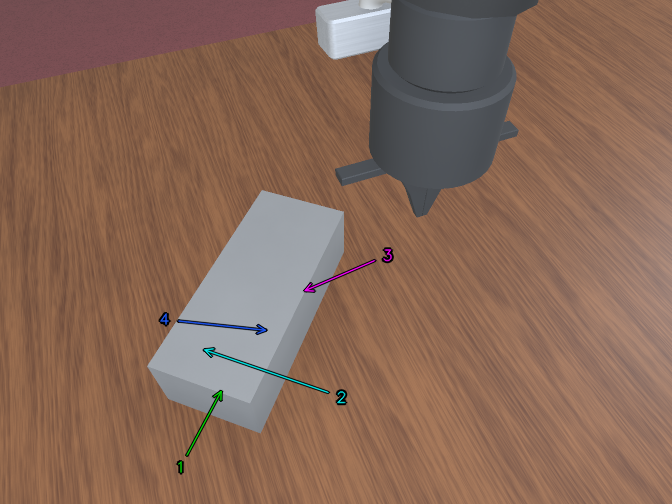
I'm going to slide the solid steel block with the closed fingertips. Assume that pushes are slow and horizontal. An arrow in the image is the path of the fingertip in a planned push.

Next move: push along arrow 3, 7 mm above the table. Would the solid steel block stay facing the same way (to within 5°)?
No
